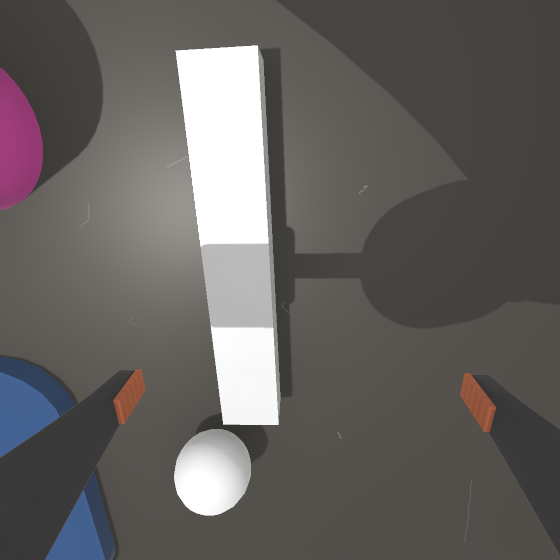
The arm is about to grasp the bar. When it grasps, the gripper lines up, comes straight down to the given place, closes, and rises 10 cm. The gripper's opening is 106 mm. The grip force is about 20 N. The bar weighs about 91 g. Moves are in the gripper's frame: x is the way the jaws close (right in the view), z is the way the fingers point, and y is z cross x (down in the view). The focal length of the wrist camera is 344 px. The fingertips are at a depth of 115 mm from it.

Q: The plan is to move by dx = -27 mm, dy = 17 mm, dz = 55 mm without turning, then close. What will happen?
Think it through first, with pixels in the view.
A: Open fingertips: [143, 339] and [351, 341]
Their height above the table: 10 mm
Way in: clear.
The fingers overlap it by 11 mm from their tips.
Width at the pads: 28 mm
Once gripped, the pads press on it head-on.
Weight: about 91 g
Center of mass: [240, 266], 40 mm horizontally from the middle of where it's gripped
The pads can hold that.
Answer: It's held firmly, and lifts cleanly.
